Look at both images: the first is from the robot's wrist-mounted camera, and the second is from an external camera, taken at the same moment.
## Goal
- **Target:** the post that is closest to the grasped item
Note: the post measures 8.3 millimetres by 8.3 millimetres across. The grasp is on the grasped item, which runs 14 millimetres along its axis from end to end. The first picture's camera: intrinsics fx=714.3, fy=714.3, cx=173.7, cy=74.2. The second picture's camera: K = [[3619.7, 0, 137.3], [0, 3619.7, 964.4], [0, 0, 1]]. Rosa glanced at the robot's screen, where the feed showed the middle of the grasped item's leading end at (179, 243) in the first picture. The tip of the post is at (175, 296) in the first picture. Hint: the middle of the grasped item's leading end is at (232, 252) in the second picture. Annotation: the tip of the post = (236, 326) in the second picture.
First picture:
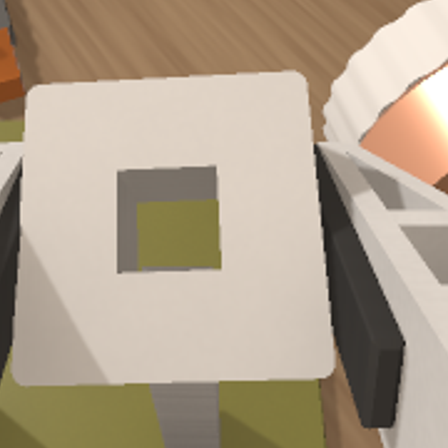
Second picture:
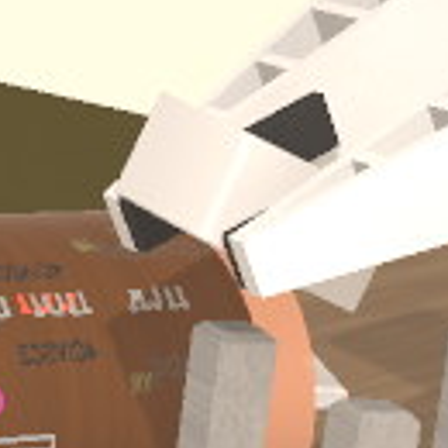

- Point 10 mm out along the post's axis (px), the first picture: (168, 252)
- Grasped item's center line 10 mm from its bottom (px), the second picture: (267, 180)
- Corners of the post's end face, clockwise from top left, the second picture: (205, 320), (247, 321), (268, 332), (225, 331)
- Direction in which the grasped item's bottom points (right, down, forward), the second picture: [-0.44, 0.88, 0.21]
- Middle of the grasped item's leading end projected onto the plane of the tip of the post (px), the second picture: (223, 324)
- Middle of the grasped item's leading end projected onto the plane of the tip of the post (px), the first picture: (184, 284)

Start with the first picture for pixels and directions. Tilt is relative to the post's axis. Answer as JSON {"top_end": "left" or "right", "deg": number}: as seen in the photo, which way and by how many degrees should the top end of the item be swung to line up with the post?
{"top_end": "right", "deg": 3}

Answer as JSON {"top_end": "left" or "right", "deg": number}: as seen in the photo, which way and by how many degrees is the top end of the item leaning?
{"top_end": "left", "deg": 3}

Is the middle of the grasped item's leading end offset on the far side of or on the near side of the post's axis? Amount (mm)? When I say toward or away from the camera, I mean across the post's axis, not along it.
Far side, 1 mm

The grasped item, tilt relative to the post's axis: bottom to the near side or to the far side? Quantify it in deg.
Far side, 20 deg

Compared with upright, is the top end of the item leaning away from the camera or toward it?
toward

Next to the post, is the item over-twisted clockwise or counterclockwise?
counterclockwise

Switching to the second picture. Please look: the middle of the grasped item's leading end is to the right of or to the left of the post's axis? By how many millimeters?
Left, 2 mm
